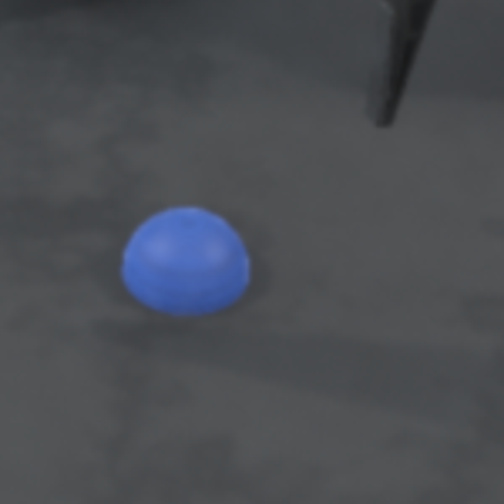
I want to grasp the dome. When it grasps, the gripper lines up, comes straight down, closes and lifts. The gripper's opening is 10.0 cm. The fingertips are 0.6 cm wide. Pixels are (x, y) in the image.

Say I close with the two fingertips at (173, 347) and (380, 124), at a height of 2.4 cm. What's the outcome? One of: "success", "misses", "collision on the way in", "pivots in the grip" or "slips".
misses
